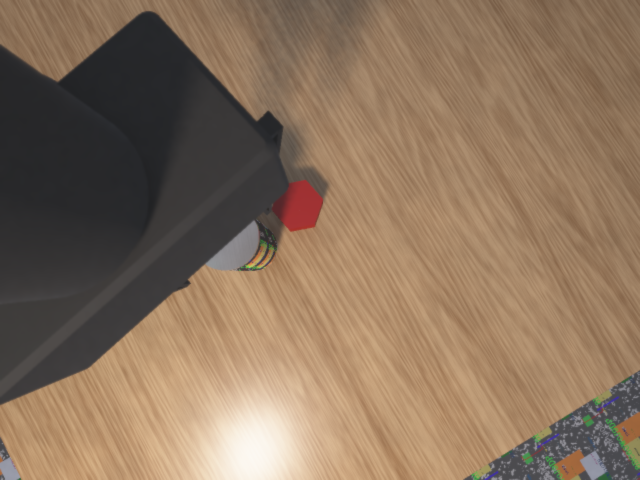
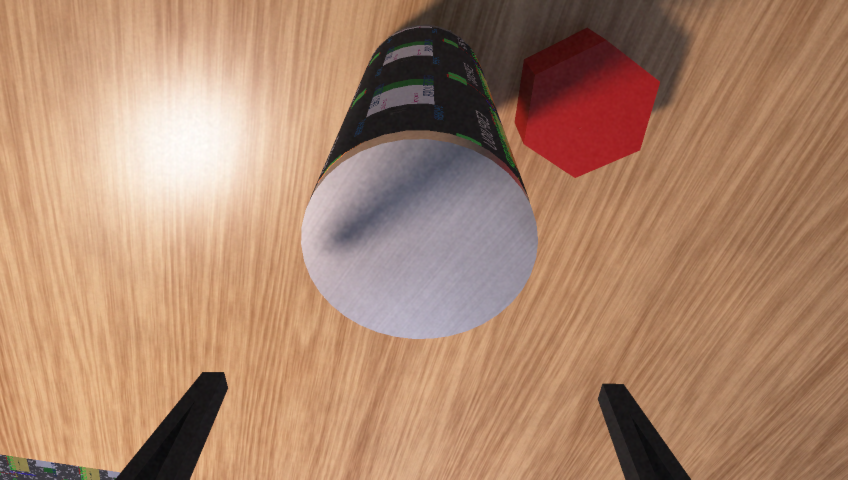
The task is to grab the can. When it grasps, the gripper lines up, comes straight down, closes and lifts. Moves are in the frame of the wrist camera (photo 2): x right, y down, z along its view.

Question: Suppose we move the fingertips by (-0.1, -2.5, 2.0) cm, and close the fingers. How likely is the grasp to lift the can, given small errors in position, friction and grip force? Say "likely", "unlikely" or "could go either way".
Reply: could go either way

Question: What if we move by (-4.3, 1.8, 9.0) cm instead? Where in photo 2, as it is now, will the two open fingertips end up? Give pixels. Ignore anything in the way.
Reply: (204, 362) and (400, 368)

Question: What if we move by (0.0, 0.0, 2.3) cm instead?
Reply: (264, 353) and (566, 362)

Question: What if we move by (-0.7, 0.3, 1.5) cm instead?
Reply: (222, 375) and (547, 385)

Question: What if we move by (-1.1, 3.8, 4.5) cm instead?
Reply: (249, 472) and (505, 479)

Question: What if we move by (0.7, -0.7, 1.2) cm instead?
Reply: (280, 330) and (611, 340)

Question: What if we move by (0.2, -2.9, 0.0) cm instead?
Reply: (234, 228) and (608, 240)

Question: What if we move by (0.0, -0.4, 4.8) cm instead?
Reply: (291, 319) and (542, 326)
